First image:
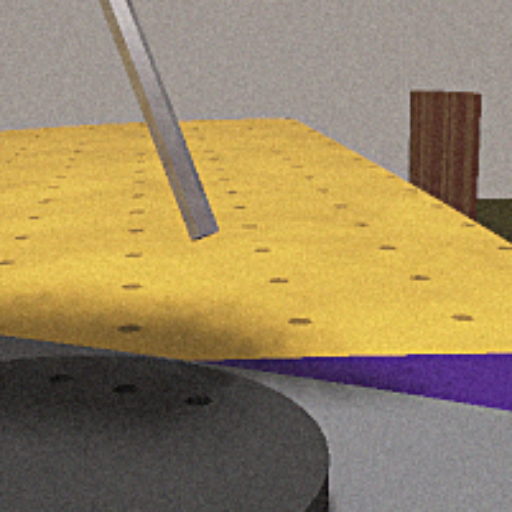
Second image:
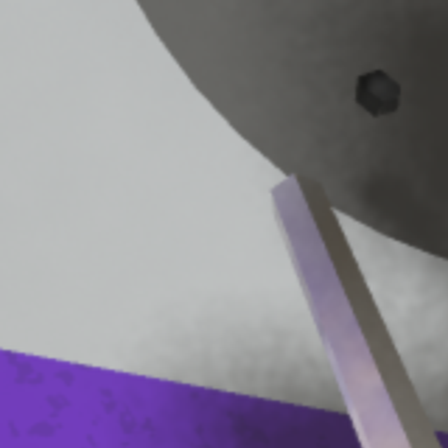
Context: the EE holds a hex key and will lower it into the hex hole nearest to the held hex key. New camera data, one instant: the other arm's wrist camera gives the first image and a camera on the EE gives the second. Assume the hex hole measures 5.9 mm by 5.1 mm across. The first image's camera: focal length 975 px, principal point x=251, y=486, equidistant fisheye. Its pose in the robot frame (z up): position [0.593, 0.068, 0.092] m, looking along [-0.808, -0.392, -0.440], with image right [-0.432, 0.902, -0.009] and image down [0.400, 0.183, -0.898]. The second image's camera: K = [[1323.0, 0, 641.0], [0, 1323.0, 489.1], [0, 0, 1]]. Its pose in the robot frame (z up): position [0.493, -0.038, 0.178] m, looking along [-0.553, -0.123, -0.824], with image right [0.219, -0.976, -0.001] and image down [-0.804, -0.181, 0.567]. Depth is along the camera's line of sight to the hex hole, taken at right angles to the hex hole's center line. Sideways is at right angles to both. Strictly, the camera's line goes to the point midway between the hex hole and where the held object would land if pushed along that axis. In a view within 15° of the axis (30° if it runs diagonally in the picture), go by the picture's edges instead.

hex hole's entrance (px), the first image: x=198, y=401
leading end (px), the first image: x=205, y=236
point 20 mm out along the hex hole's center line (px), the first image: x=195, y=302
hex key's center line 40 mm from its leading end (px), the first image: x=129, y=38
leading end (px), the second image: x=296, y=198
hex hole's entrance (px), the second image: x=377, y=93
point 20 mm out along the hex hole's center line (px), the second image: x=346, y=154
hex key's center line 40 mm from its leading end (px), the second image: x=396, y=436
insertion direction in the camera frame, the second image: [0.00, -0.57, 0.82]
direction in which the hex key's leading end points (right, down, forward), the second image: [-0.37, -0.61, 0.70]
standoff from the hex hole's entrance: 32.7 mm
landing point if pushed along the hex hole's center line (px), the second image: x=357, y=90
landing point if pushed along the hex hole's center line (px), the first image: x=210, y=402
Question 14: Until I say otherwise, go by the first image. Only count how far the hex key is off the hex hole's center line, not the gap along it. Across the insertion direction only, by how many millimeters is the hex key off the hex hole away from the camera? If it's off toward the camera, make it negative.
-0.9 mm
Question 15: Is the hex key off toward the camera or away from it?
toward
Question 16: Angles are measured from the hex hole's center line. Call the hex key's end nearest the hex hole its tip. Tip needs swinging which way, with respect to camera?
Away from the camera.
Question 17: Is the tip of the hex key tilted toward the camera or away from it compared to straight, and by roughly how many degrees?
Toward the camera, 12°
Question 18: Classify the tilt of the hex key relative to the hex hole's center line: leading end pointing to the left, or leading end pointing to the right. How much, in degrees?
right, 19 deg
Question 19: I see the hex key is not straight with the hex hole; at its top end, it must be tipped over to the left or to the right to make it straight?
It must be tipped to the right.
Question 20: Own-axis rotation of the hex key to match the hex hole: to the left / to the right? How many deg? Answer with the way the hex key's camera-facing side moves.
left, 11 deg
